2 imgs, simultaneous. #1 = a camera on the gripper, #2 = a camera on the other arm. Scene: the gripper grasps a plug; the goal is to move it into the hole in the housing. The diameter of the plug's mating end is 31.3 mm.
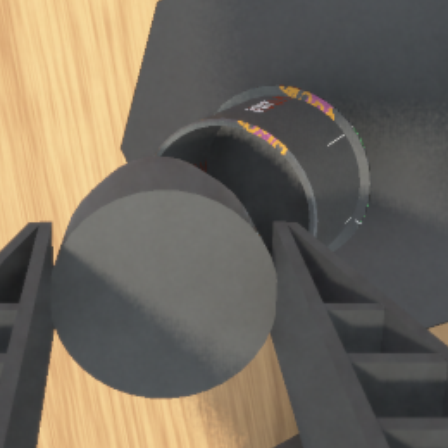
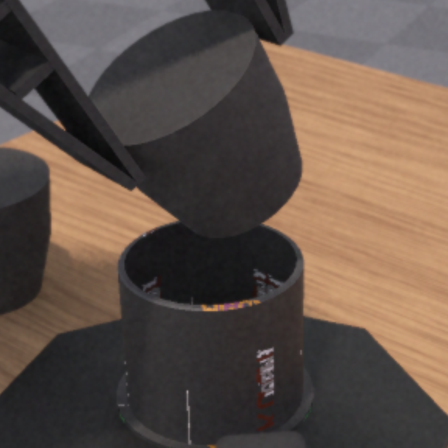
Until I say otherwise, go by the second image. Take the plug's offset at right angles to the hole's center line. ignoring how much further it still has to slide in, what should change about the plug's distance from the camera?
make it closer
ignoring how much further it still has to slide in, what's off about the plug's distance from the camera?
it's too far
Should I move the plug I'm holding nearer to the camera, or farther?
I should move it nearer.
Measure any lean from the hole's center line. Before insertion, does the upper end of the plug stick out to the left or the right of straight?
left
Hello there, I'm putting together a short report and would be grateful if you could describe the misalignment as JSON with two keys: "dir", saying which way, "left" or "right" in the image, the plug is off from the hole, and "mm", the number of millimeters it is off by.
{"dir": "right", "mm": 6.2}
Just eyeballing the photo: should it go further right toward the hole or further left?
It should go further left.
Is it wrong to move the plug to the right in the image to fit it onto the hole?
Yes
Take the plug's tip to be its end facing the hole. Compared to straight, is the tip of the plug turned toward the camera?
No
